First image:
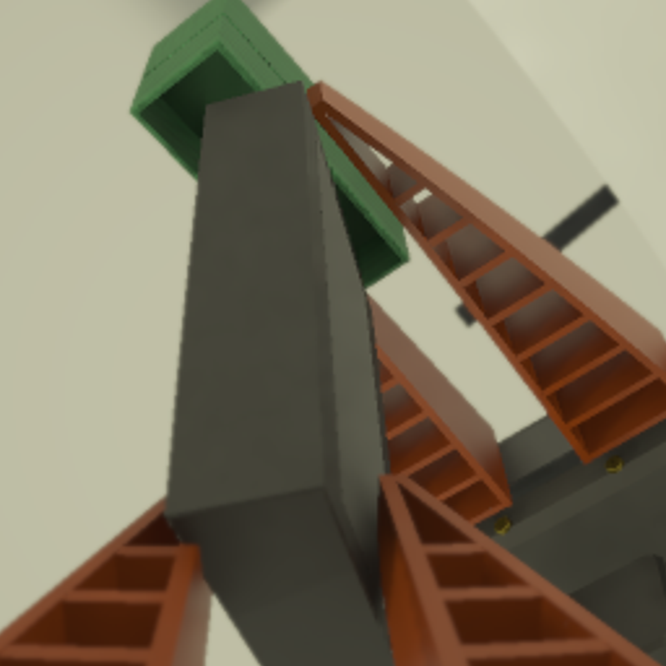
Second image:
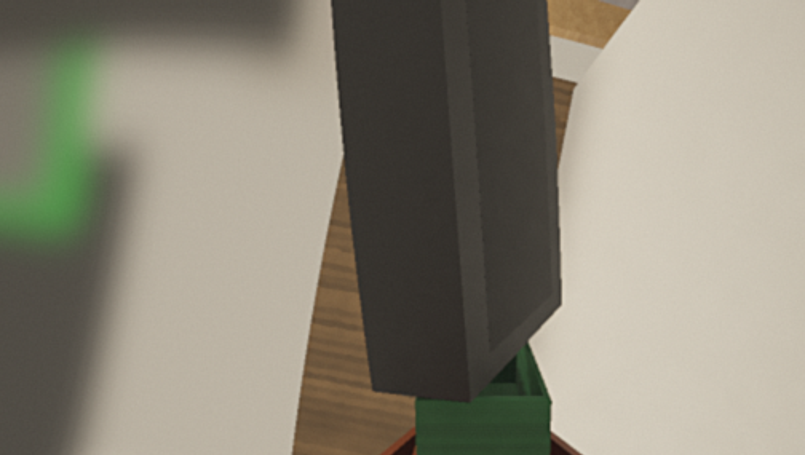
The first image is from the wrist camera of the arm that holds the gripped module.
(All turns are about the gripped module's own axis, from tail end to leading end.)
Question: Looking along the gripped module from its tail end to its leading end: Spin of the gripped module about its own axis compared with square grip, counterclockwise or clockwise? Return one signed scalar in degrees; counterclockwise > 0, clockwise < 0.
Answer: 15.9
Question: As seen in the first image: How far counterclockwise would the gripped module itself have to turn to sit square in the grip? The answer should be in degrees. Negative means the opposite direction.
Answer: -15.9
